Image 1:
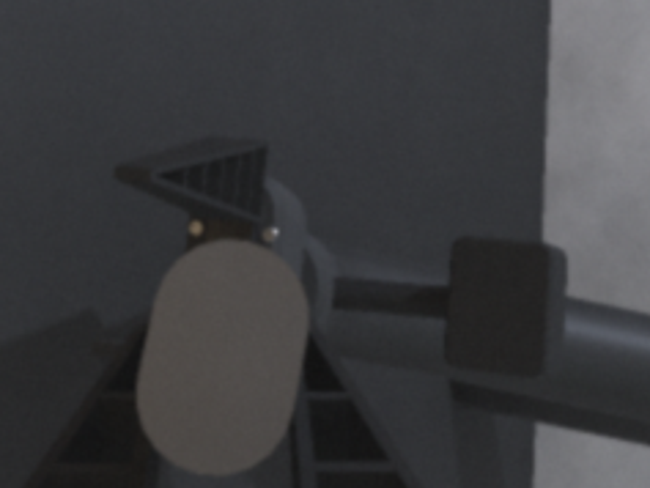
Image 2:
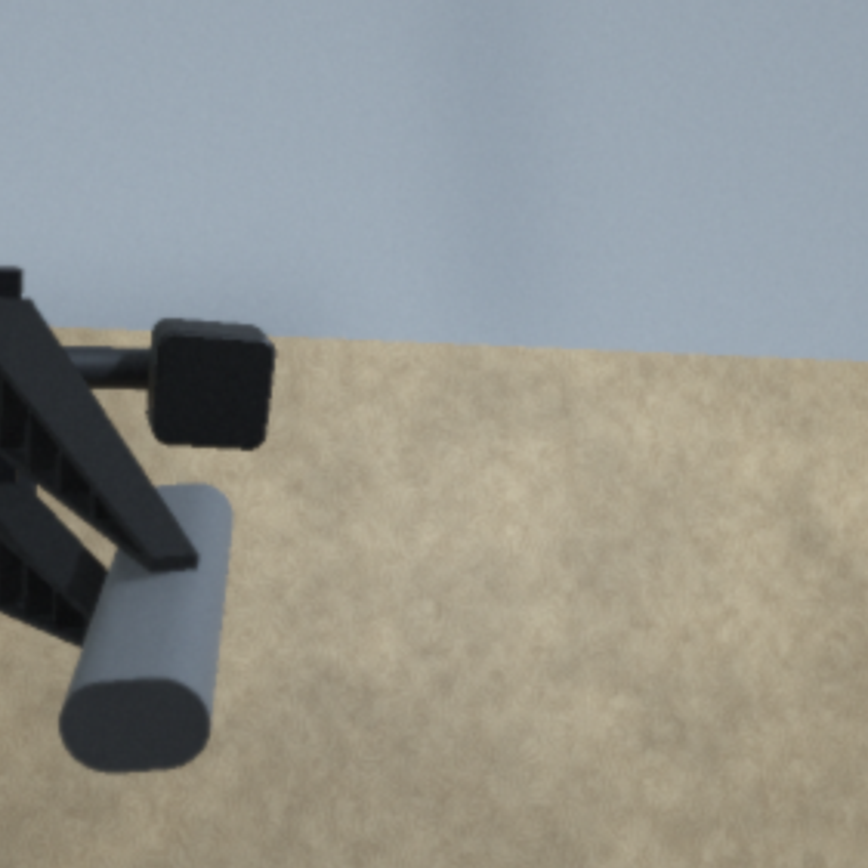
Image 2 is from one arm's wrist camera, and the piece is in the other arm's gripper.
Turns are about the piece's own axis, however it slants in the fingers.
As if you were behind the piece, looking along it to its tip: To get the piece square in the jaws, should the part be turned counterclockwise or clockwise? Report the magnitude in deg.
11.6 degrees counterclockwise
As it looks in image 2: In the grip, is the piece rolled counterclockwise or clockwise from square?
counterclockwise
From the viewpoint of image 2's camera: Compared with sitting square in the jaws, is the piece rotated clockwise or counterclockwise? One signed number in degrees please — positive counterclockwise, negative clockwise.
+11.6
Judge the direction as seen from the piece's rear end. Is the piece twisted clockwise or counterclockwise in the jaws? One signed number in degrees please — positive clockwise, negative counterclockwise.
+11.6
